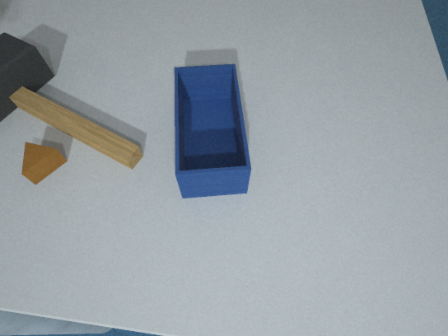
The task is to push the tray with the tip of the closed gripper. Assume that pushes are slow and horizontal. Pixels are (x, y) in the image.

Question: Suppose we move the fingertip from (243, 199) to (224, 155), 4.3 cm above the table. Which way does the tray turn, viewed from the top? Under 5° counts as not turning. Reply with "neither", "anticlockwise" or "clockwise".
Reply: neither
